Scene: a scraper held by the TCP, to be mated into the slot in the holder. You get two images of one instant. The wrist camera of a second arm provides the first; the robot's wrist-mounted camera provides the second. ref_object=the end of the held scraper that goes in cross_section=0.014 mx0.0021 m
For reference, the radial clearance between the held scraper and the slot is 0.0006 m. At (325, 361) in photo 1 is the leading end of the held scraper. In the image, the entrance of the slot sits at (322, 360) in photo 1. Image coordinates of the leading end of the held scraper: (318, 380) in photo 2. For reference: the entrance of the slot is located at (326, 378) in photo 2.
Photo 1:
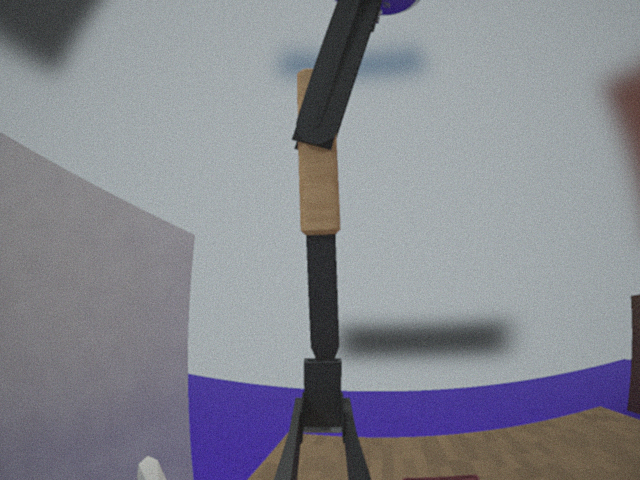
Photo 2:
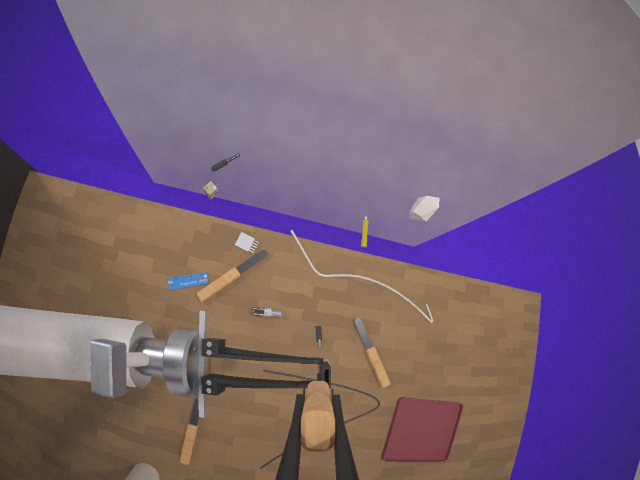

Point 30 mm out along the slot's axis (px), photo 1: (322, 303)
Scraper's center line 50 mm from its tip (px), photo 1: (321, 260)
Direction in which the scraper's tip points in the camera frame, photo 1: [0.04, 1.00, -0.03]
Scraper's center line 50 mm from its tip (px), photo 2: (318, 390)
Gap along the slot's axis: 1.8 mm
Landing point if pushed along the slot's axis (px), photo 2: (318, 379)
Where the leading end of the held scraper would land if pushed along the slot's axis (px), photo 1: (325, 364)

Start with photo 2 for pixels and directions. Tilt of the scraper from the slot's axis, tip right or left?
Right

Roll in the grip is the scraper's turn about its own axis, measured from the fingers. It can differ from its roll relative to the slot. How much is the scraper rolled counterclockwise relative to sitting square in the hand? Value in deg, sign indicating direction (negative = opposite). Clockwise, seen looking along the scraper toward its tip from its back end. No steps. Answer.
0

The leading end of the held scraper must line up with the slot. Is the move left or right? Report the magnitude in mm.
Right, 7.0 mm

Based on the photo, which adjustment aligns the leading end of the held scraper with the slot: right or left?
Right

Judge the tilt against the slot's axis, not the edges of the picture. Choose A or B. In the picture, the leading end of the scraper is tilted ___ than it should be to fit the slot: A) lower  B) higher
A

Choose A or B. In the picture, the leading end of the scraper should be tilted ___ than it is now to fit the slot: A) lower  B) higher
B

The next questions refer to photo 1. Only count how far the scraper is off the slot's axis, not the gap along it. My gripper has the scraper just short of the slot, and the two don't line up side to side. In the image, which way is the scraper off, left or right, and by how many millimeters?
Right, 1.5 mm
